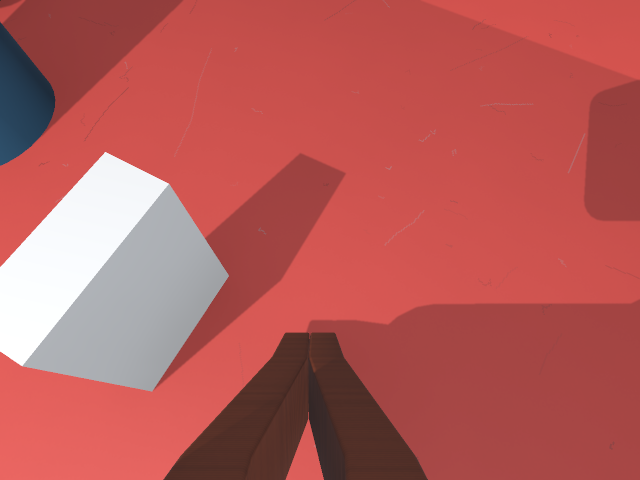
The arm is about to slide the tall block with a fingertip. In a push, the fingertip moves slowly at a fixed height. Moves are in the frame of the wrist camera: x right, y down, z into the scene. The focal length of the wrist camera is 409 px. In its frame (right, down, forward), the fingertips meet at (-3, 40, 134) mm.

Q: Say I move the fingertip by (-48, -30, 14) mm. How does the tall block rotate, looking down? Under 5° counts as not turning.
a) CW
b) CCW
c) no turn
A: b
